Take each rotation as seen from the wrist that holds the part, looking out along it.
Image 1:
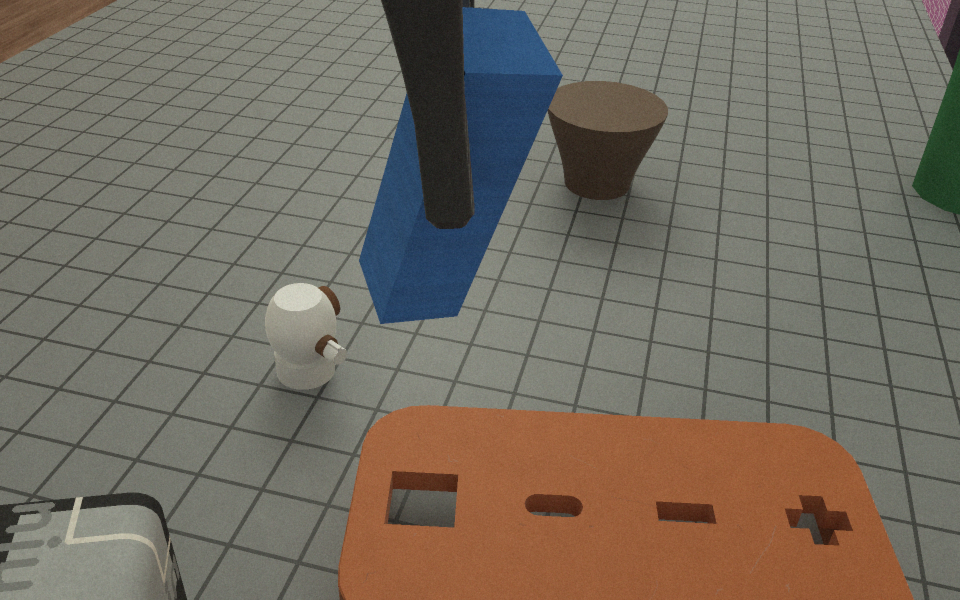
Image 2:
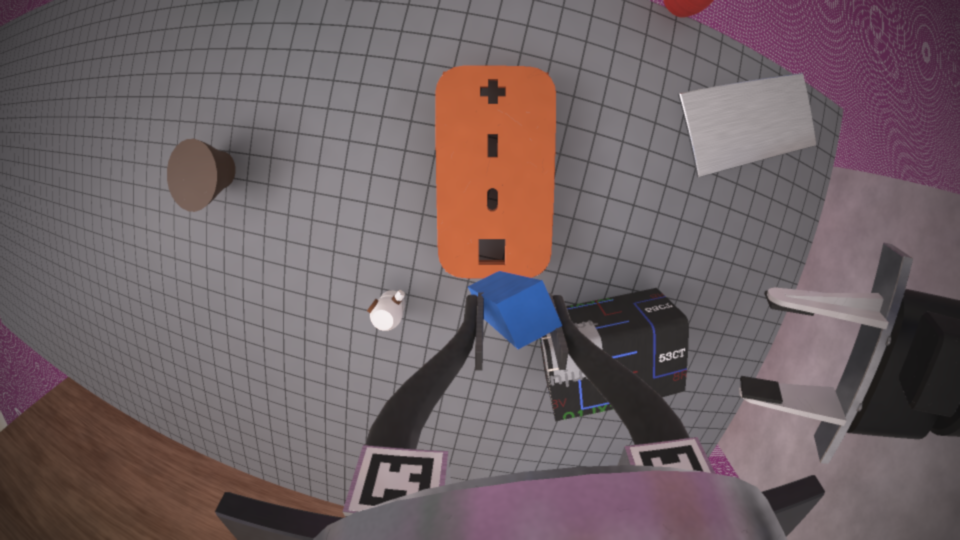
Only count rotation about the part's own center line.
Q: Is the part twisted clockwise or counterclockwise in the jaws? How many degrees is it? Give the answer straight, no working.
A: 26 degrees counterclockwise

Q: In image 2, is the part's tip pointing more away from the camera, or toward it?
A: Away
